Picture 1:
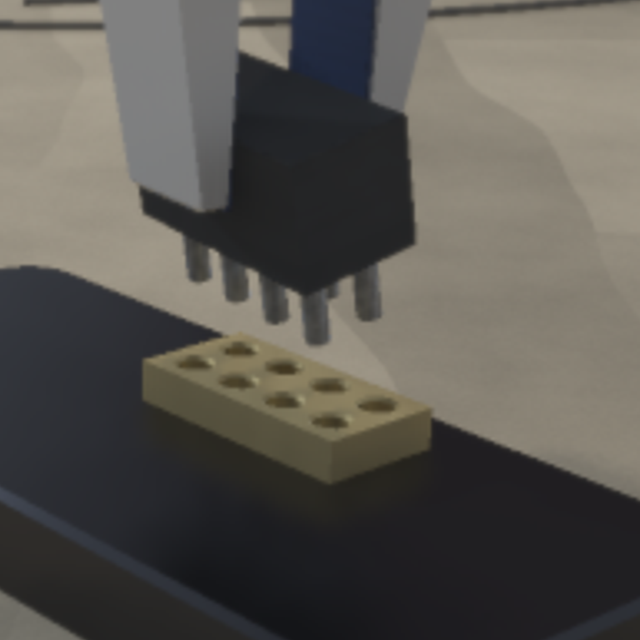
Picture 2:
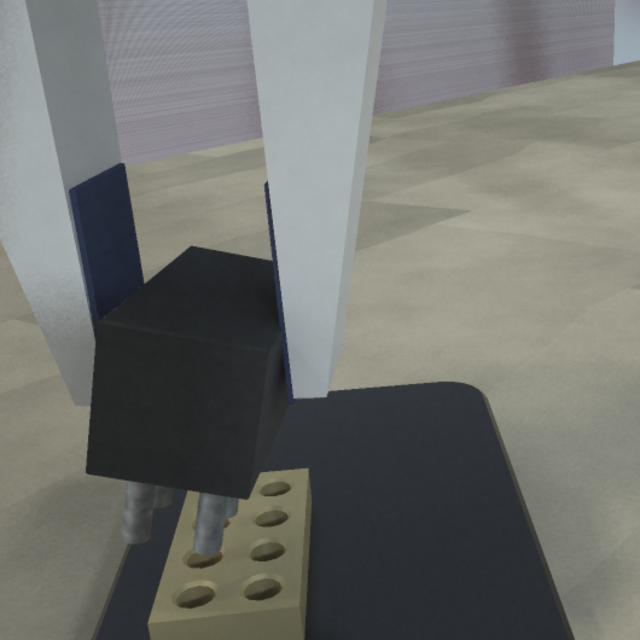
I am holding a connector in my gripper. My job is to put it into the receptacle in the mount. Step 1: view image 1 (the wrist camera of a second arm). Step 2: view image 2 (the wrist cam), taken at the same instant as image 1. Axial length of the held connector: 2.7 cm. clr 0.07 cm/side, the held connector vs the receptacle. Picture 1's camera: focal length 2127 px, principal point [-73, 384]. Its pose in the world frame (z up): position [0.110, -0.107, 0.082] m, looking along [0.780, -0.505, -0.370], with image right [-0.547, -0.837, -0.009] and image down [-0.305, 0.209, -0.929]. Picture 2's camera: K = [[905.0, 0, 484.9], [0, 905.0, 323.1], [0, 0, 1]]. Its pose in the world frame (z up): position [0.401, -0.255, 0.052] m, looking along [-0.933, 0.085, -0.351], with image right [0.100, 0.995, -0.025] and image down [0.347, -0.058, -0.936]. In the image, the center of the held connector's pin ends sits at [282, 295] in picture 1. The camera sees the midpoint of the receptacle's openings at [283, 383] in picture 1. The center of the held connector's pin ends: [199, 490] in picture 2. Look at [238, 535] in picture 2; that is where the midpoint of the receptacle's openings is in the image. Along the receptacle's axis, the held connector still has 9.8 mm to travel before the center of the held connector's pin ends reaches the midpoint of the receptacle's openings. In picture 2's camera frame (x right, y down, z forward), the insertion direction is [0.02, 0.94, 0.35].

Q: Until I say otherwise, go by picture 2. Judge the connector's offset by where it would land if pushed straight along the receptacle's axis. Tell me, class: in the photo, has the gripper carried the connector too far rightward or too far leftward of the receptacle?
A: It has carried it too far leftward.
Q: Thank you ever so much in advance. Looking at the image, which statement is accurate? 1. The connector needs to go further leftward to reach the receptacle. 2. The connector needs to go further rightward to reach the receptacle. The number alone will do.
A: 2
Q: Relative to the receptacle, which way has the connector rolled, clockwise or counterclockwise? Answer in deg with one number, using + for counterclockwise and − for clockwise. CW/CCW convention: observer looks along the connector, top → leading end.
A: -7
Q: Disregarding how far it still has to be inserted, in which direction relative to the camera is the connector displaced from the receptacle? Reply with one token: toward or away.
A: toward
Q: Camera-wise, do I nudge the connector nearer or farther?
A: farther
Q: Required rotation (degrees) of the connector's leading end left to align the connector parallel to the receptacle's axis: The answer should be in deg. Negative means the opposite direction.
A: -13
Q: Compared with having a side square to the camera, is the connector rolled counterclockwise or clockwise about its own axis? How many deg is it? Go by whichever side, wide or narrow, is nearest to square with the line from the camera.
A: 11° clockwise
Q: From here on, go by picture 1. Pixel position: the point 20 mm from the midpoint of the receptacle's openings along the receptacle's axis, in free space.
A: [292, 230]
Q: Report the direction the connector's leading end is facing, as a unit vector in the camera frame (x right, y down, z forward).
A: [0.18, 0.85, 0.50]
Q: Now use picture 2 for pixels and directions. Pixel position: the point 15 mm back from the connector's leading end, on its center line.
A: [212, 381]
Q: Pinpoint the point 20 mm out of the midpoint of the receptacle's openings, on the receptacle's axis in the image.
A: [220, 400]
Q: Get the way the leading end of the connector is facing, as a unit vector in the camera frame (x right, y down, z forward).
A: [-0.20, 0.93, 0.30]
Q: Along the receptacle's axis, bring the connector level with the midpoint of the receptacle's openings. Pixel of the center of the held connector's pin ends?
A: [210, 556]
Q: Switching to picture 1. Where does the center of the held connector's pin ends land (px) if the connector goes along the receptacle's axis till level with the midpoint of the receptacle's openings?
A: [278, 367]
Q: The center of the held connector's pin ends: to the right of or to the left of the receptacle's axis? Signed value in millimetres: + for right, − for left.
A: -0.8
